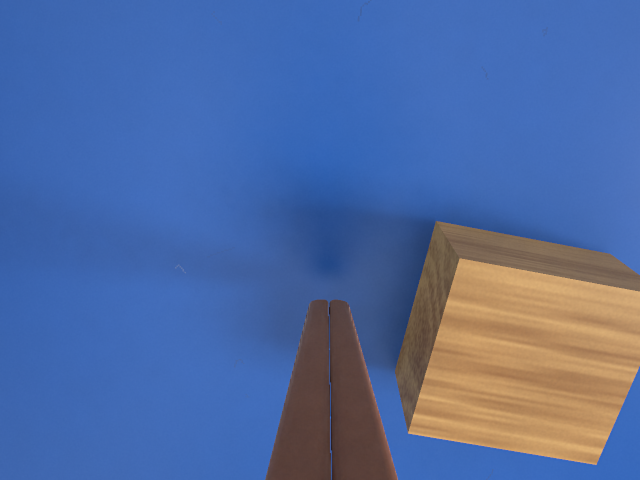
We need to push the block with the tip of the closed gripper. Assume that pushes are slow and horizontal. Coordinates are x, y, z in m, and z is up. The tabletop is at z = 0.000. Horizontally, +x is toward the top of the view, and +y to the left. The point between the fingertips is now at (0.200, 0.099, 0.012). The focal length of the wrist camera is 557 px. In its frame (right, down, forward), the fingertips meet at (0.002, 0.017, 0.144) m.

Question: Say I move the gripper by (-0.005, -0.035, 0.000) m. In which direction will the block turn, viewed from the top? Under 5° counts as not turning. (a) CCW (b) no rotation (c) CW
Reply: b
